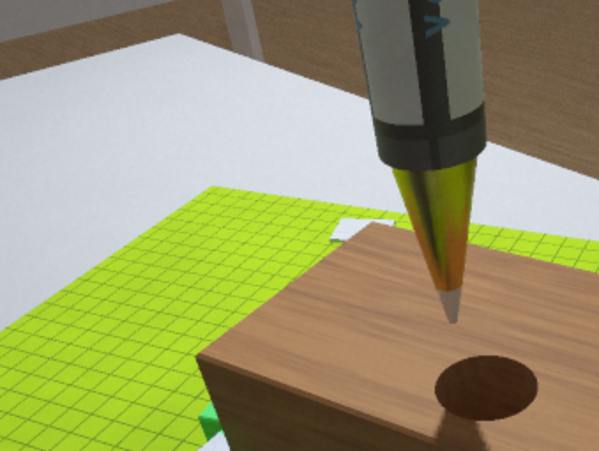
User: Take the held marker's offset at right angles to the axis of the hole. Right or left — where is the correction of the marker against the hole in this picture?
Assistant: Right

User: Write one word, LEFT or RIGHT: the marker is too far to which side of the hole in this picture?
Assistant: LEFT

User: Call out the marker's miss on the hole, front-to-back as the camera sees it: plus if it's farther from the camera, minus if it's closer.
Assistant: +7 mm

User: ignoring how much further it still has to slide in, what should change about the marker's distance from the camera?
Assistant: make it closer

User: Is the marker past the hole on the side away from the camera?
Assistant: Yes

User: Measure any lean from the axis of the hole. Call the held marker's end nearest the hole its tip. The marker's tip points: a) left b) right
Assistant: b

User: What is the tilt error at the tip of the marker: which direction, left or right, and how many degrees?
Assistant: Right, 2°
